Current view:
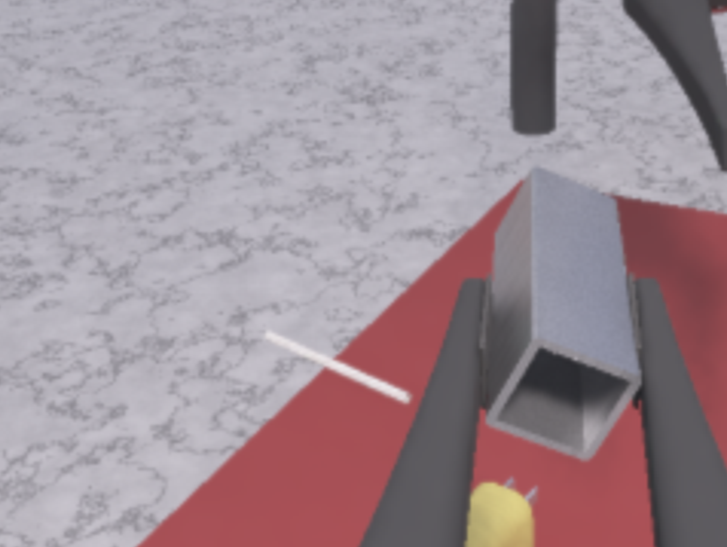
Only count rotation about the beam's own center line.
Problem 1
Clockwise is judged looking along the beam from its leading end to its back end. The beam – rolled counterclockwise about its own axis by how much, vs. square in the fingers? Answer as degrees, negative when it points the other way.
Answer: 27
